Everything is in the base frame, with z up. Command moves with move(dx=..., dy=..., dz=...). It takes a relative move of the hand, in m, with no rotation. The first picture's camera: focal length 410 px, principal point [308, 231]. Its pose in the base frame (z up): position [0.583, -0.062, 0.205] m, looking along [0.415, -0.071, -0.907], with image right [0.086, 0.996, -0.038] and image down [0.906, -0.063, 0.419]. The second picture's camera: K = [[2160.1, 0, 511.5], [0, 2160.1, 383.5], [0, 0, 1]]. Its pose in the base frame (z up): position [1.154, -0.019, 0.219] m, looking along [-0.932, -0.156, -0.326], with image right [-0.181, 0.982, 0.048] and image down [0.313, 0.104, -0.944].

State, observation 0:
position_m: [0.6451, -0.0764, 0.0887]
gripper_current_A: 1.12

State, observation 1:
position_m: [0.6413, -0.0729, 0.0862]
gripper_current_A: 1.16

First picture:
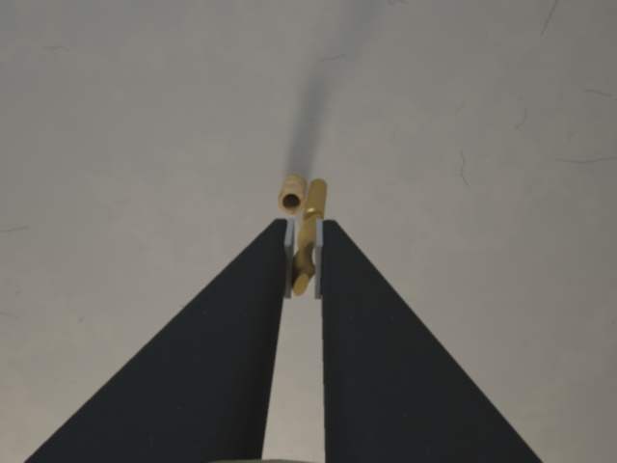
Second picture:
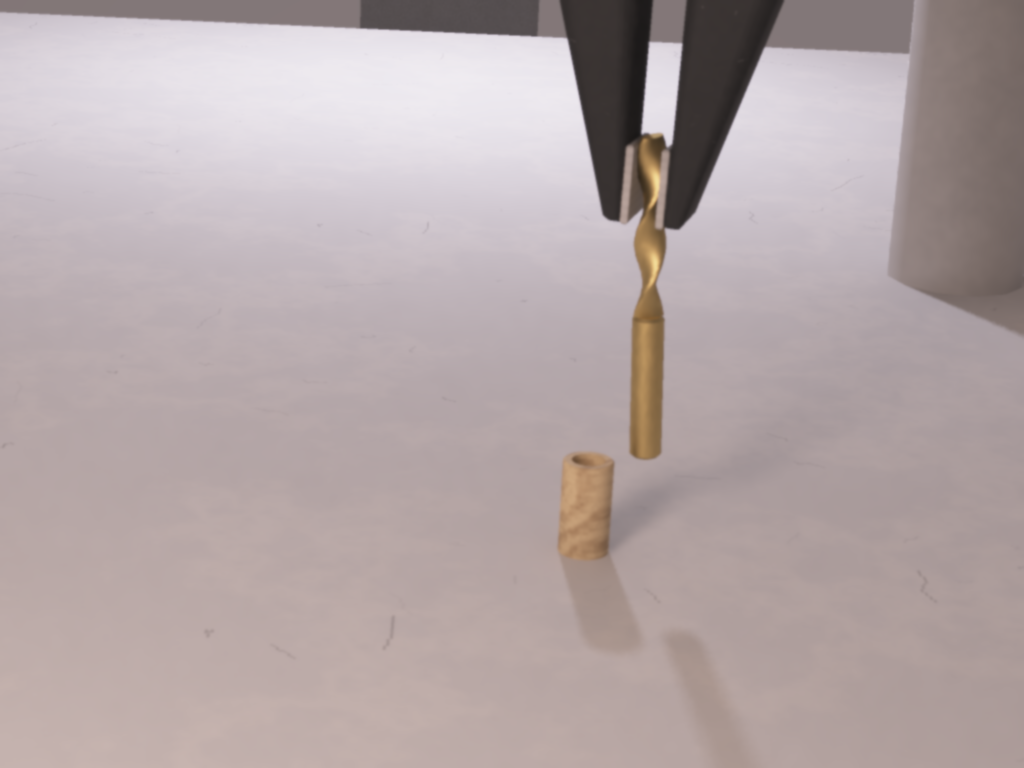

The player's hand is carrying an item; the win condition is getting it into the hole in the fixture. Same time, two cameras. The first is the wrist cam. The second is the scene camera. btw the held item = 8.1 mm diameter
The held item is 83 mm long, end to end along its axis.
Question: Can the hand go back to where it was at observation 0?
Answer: move(dx=0.0038, dy=-0.0035, dz=0.0025)
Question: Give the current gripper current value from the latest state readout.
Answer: 1.16 A
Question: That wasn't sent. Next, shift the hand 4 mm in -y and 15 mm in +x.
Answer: move(dx=0.0150, dy=-0.0040, dz=0.0000)
